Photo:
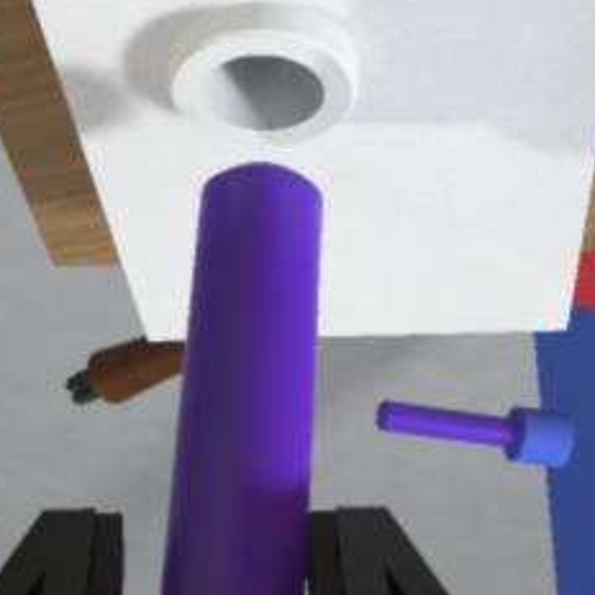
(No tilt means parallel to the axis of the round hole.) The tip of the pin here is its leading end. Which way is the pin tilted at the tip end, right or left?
Right
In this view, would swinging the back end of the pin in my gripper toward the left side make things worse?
Yes
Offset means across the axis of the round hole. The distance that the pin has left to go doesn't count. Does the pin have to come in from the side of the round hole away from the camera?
Yes
